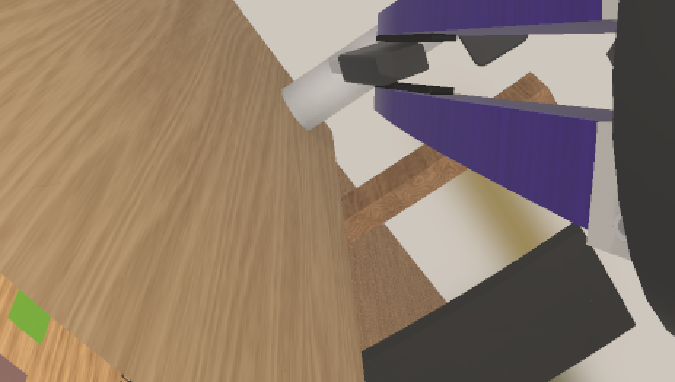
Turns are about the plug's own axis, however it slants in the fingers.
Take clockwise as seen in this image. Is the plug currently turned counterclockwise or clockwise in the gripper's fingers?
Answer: counterclockwise
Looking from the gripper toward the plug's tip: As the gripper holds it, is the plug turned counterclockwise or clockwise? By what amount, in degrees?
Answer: counterclockwise, 19°
